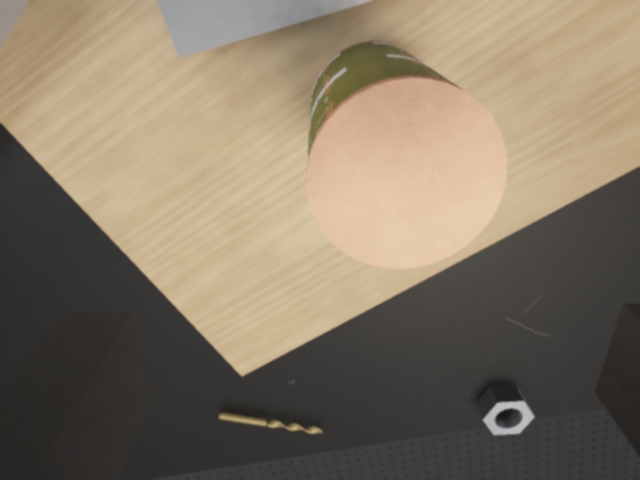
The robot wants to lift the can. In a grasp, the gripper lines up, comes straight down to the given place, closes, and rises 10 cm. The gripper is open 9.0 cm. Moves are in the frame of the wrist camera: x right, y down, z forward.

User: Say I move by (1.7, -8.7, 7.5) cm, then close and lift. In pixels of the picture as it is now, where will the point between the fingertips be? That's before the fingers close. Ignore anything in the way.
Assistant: (398, 51)

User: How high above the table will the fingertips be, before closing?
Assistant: 9.3 cm

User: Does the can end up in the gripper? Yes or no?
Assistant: No

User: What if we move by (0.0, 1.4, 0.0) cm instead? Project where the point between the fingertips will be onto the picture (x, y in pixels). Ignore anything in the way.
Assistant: (374, 423)

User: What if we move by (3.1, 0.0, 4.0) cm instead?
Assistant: (472, 318)

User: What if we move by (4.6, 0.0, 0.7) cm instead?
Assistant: (589, 343)

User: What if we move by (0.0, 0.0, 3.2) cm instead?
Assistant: (360, 323)

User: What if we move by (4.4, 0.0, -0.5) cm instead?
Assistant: (617, 357)

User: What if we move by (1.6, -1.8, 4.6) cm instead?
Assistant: (411, 253)

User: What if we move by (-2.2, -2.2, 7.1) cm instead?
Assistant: (286, 237)
